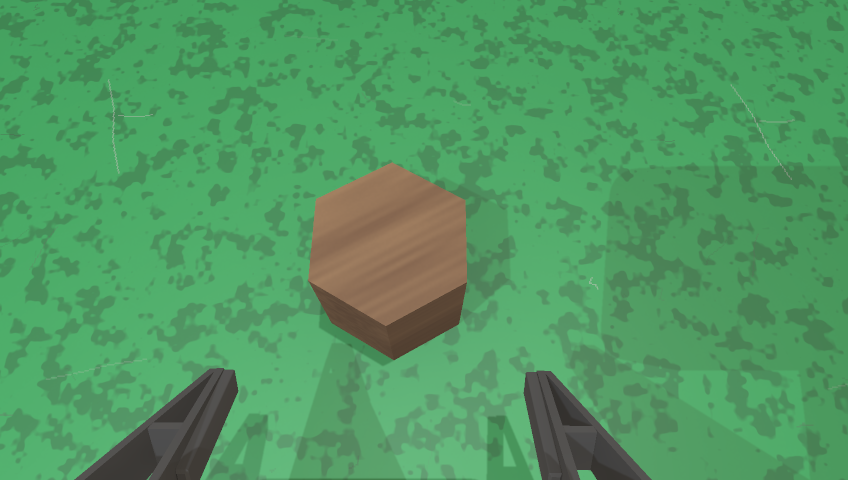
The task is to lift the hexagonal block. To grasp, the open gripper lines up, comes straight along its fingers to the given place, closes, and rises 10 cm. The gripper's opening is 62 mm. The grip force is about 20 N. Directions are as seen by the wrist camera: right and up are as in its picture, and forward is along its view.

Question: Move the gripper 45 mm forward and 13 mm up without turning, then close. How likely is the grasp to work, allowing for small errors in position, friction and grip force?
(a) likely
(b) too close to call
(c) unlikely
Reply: a

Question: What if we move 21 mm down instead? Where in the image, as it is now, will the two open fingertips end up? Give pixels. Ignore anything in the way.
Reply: [235, 476] and [522, 479]

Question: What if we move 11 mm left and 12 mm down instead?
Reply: [185, 434] and [472, 436]

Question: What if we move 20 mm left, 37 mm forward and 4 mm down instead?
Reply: [209, 363] and [431, 365]
